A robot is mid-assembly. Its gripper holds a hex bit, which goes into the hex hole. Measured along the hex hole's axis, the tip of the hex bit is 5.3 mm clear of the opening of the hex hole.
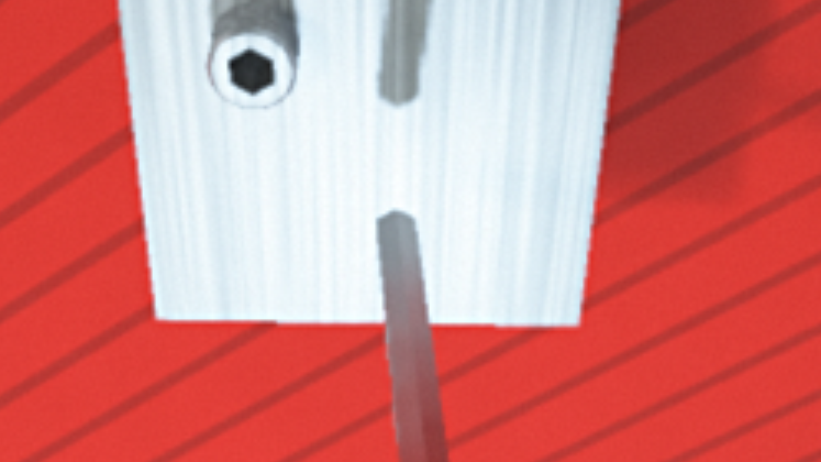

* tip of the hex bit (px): (395, 225)
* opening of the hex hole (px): (251, 71)
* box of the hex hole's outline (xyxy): [227, 48, 275, 94]
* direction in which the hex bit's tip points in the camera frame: [-0.07, -0.68, 0.73]
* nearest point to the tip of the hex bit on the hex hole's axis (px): (245, 107)
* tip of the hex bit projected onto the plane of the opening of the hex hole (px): (396, 188)
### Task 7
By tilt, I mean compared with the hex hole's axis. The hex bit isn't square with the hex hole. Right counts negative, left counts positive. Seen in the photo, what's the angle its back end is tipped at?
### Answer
-4.1°
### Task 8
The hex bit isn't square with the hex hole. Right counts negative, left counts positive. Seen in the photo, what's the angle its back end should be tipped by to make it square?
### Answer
4.1°
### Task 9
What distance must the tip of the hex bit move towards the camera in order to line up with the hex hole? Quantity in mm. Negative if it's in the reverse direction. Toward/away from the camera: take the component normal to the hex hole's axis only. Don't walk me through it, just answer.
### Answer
+9.1
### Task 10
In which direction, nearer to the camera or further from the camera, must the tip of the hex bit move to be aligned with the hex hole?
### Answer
nearer
